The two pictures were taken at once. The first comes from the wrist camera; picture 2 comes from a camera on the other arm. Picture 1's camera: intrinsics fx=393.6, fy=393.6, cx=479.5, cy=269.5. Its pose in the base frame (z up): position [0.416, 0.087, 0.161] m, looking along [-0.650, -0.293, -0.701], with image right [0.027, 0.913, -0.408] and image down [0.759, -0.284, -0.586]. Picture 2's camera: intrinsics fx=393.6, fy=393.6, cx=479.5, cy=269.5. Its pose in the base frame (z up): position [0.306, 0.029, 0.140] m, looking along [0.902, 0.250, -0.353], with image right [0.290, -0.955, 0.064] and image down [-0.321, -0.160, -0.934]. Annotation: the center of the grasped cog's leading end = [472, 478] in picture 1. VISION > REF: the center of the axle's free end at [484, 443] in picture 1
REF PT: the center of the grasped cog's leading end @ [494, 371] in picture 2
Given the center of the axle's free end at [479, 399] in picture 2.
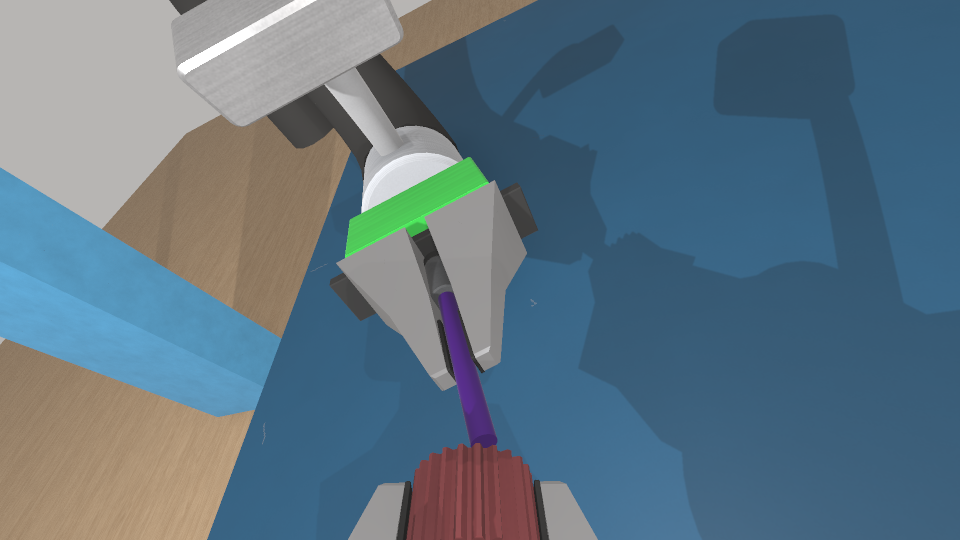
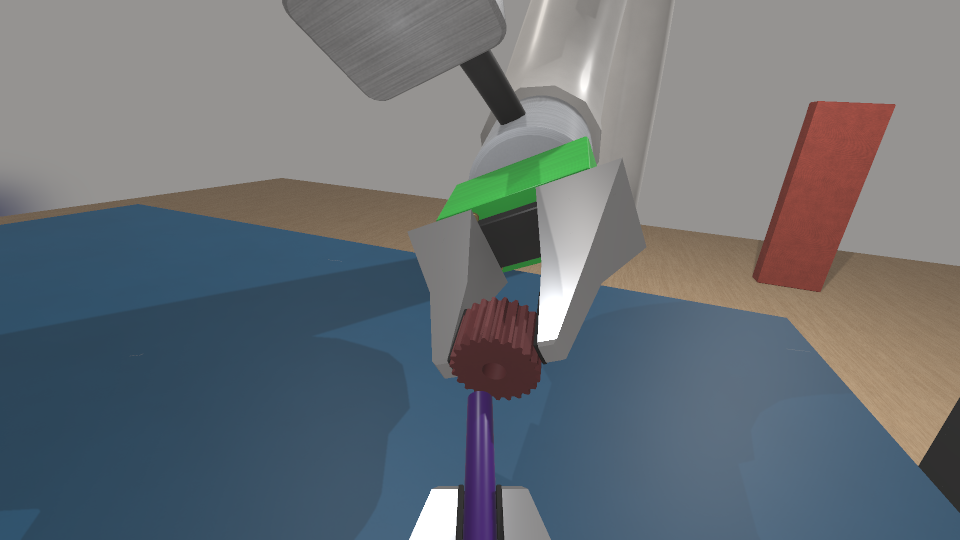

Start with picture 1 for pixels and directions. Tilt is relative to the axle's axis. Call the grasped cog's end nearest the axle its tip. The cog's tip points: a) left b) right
b
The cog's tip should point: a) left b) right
a
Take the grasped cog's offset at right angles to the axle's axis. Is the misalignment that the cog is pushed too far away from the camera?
No
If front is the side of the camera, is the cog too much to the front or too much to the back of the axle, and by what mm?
Too much to the front, 0.8 mm.
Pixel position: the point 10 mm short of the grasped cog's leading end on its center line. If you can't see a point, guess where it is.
[473, 529]
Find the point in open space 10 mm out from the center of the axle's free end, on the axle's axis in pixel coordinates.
[494, 484]
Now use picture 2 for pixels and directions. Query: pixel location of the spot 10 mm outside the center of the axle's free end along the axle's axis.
[479, 370]
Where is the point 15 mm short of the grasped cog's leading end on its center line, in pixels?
[501, 332]
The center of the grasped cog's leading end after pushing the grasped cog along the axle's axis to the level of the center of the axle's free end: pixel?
[495, 394]
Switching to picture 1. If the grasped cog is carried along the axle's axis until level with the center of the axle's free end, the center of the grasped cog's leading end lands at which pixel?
[466, 446]
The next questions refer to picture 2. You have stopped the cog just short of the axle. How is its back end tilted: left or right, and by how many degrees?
Right, 11°
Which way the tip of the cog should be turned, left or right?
It should be turned to the right.
